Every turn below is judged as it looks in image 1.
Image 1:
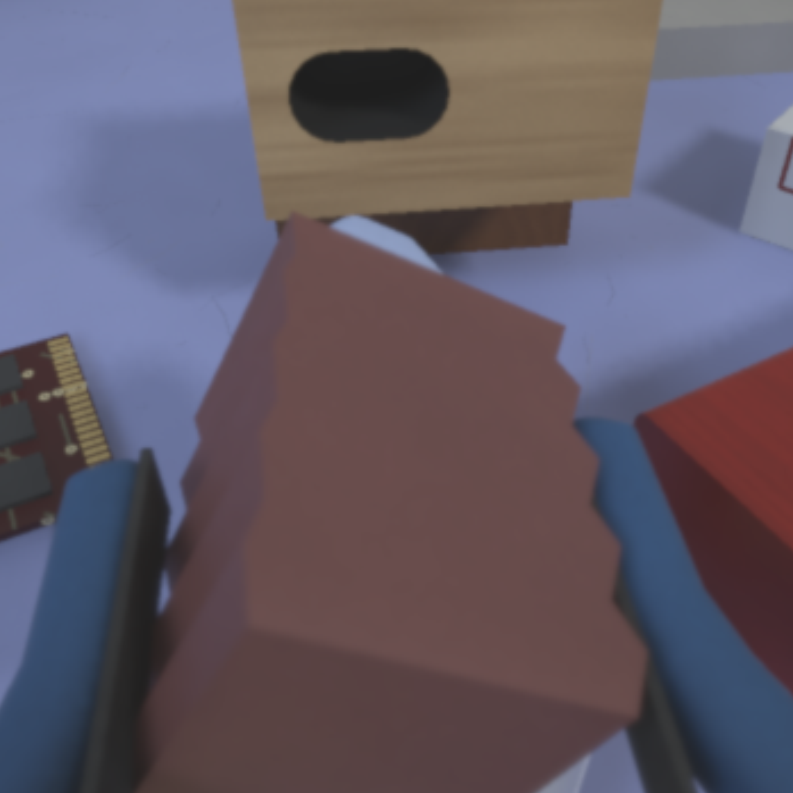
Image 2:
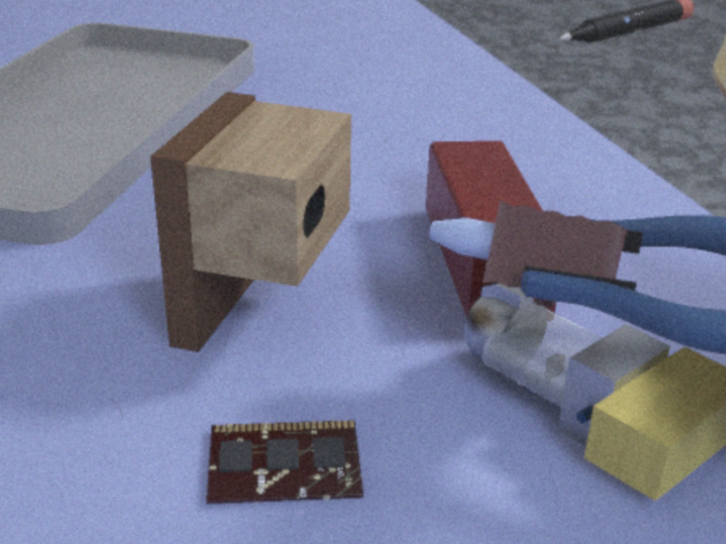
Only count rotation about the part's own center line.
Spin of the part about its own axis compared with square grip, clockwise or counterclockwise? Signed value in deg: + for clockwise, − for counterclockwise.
28
